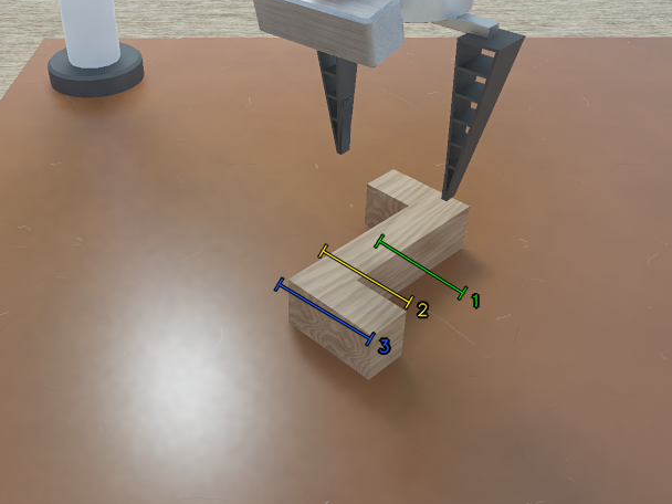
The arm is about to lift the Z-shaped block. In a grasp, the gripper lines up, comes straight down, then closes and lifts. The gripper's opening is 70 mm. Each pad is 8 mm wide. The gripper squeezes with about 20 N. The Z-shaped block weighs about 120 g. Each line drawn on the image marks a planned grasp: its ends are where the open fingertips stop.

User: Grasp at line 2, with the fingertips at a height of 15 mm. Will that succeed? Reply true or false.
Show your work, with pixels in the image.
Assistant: Open fingertips: (322, 251) and (409, 302)
Way in: clear.
The fingers overlap it by 18 mm from their tips.
Width at the pads: 27 mm
Once gripped, the pads press on it head-on.
Weight: about 120 g
Center of mass: (382, 261), 17 mm horizontally from the middle of where it's gripped
The pads can hold that.
Answer: true
